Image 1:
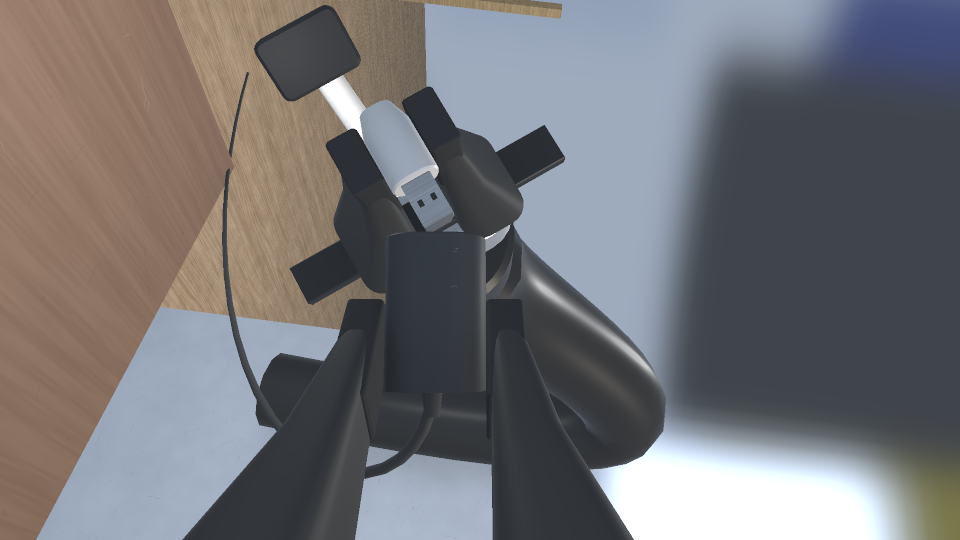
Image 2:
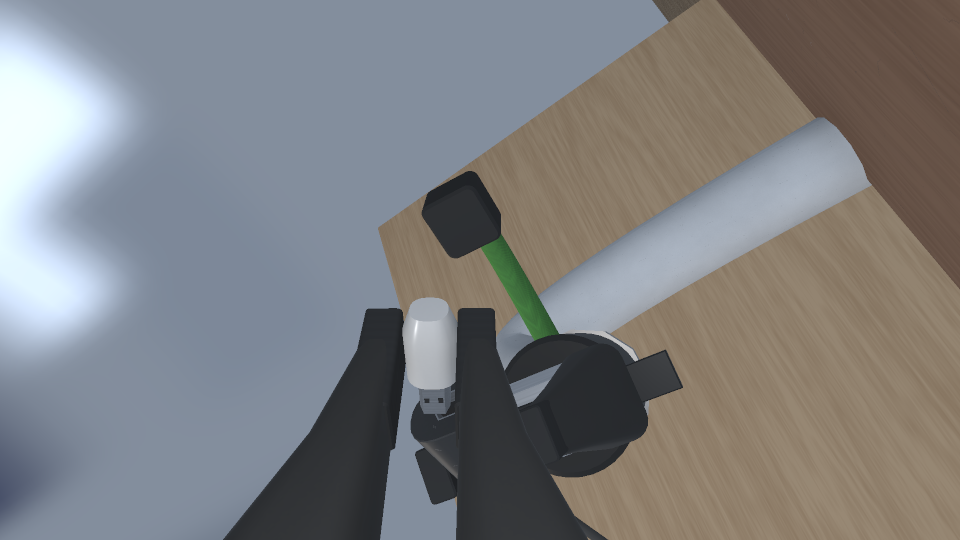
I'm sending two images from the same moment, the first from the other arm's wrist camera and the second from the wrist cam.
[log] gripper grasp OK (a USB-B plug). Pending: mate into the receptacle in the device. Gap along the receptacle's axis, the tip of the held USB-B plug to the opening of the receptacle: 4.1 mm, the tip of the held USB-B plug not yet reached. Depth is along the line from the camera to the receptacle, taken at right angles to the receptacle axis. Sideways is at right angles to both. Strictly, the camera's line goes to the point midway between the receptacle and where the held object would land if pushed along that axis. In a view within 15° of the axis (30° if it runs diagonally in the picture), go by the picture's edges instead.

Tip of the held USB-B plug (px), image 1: [440, 223]
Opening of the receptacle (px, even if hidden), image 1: [433, 238]
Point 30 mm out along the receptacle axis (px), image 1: [435, 119]
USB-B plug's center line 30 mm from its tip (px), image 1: [382, 123]
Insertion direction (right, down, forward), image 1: [0.00, 0.99, -0.14]
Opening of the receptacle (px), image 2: [448, 404]
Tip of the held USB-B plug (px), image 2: [435, 403]
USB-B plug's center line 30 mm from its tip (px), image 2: [429, 320]
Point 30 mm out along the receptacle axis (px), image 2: [383, 334]
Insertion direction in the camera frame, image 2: [0.50, 0.69, 0.53]
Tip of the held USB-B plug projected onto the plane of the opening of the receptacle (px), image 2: [443, 411]
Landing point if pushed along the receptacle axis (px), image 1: [440, 239]

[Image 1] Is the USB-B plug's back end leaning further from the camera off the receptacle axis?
Yes

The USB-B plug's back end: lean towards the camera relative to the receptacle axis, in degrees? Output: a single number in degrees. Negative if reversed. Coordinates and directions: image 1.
-4

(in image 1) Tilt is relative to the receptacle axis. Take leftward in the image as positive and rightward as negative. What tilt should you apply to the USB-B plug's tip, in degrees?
30°

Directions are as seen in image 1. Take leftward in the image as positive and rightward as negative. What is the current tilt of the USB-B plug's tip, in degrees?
-30°

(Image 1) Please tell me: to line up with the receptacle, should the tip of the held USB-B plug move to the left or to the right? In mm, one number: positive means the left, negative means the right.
1.6

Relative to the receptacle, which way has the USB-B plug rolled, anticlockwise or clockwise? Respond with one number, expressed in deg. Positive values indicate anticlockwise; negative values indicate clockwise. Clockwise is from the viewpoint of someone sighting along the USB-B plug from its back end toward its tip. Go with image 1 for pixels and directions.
-2

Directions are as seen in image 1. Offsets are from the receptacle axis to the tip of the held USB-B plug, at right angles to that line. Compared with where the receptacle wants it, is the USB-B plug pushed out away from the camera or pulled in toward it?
Pushed out

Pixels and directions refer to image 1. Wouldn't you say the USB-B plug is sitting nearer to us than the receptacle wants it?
No

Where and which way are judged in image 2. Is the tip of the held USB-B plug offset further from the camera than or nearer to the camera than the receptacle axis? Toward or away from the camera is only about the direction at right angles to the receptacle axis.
Nearer

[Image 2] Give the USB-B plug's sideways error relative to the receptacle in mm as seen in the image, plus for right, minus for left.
-2.3 mm
